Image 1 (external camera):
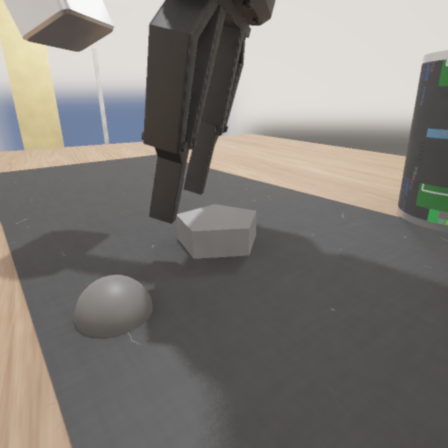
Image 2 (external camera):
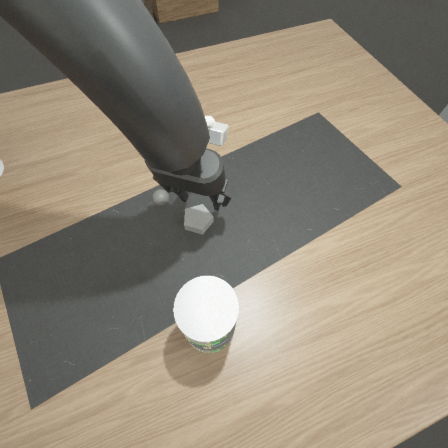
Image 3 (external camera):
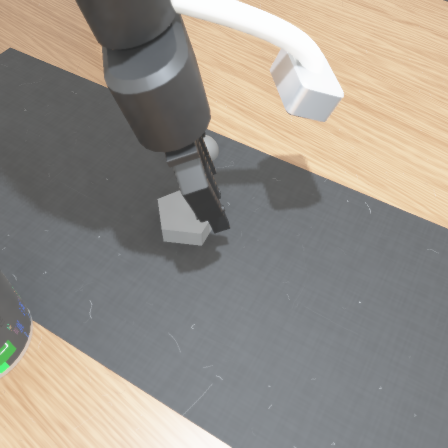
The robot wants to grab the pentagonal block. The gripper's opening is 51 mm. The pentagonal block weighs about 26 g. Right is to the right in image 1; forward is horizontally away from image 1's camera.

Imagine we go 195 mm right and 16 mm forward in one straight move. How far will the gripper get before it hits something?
About 121 mm
